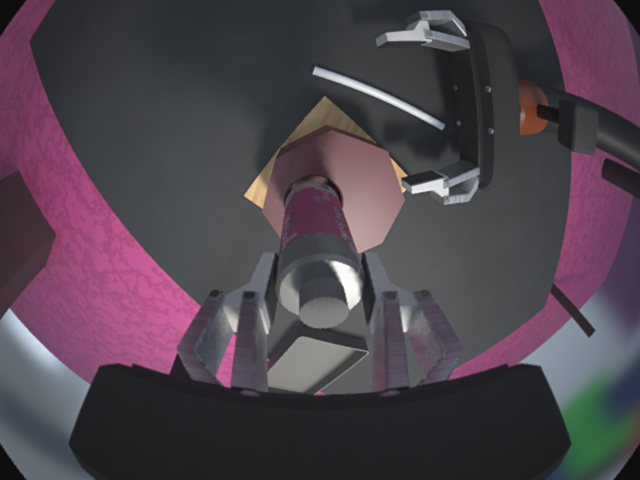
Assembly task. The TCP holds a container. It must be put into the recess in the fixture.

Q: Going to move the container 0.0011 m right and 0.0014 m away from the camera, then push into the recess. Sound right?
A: No. That move goes the wrong way. Shift the container 0.0011 m right and 0.0014 m towards the camera. Then guide it straight in.
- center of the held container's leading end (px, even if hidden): (312, 206)
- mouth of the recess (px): (313, 203)
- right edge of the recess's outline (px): (341, 201)
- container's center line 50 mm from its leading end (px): (316, 242)
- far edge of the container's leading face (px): (313, 227)
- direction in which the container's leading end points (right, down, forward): [-0.07, -0.55, 0.83]
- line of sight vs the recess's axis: 25°
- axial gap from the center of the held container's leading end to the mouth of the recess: 0.0022 m
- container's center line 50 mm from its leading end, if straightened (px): (314, 242)
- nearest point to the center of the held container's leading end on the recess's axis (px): (313, 204)
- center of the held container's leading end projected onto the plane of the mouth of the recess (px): (312, 205)
